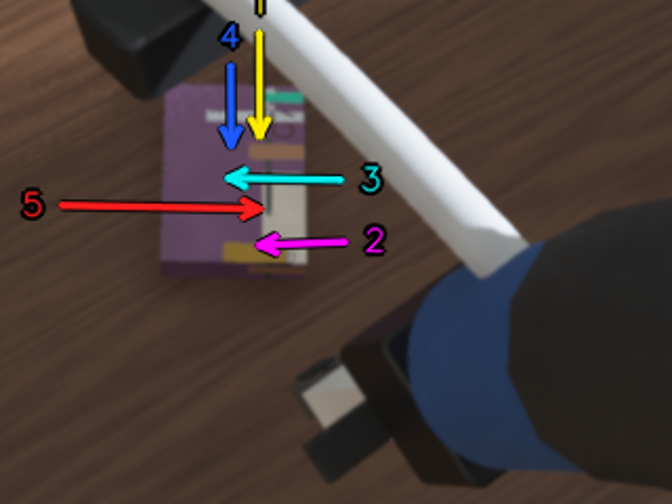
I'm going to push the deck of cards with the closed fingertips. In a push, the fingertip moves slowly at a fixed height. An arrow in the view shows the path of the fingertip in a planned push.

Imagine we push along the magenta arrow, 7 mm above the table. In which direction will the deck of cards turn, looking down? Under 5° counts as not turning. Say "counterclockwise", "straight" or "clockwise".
clockwise
